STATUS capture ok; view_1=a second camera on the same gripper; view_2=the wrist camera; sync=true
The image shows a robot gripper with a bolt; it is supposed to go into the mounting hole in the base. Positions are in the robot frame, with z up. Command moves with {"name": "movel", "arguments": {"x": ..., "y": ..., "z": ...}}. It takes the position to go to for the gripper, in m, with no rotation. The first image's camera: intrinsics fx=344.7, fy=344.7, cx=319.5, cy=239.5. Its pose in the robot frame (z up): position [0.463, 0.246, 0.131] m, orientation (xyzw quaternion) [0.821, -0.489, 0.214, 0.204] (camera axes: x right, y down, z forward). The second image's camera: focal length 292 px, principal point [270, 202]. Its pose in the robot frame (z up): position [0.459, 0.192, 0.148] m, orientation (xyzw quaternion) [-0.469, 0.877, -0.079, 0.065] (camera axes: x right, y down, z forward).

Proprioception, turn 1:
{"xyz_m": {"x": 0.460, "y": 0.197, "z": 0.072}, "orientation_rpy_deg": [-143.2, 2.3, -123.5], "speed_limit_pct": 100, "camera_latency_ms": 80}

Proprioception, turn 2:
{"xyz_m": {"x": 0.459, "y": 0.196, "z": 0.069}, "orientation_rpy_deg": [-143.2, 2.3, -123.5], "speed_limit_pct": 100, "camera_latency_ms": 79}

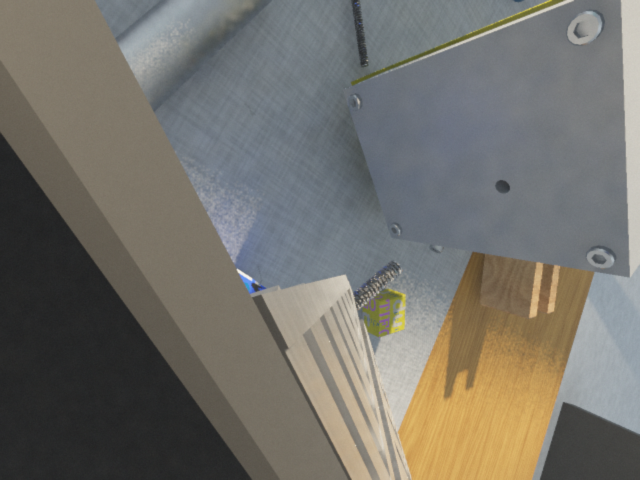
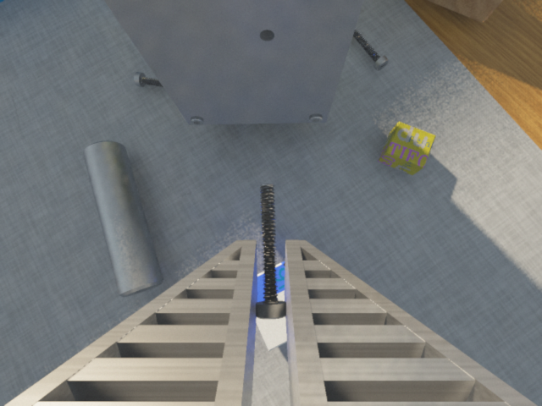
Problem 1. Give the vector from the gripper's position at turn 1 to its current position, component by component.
{"x": -0.001, "y": -0.001, "z": -0.003}
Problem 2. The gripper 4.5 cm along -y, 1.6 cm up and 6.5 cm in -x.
{"name": "movel", "arguments": {"x": 0.394, "y": 0.151, "z": 0.085}}
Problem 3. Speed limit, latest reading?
100%
